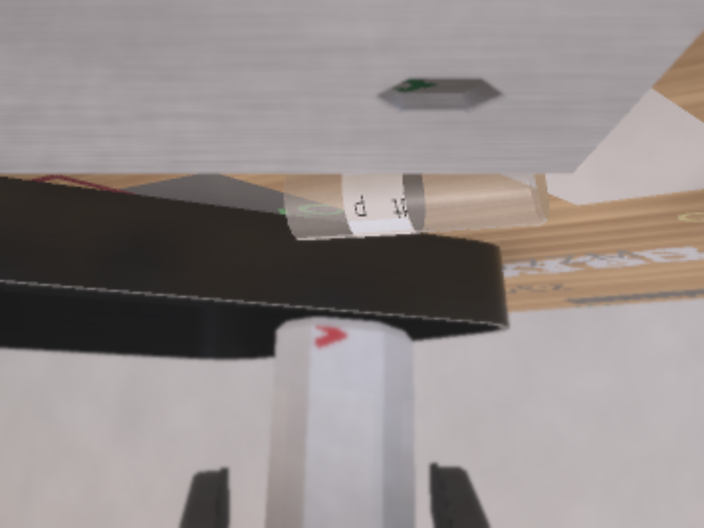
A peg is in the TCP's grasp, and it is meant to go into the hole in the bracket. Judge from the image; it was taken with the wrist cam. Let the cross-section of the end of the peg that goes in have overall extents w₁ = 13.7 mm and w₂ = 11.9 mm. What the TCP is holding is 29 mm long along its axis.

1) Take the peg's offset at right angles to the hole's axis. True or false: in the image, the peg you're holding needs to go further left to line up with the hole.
False
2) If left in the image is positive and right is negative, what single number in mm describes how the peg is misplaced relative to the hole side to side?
+12.0 mm
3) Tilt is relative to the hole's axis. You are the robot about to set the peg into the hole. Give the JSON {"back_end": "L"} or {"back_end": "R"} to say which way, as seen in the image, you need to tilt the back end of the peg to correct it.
{"back_end": "R"}
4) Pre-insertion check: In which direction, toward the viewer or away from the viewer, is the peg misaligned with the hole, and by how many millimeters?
Toward the viewer, 9.1 mm
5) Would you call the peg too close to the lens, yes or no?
Yes
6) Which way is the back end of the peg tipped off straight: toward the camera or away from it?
The back end is tipped toward the camera.
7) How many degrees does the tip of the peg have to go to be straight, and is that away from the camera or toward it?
2°, toward the camera
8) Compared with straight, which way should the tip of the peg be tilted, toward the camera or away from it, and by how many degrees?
Toward the camera, 2°
